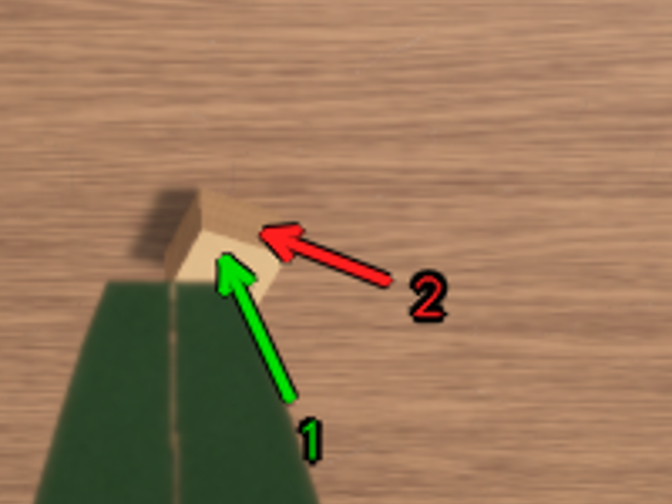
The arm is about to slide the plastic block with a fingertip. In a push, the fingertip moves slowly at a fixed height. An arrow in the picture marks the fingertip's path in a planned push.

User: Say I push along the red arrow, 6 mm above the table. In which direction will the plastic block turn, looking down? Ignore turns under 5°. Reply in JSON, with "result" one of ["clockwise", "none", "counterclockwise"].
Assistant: {"result": "counterclockwise"}
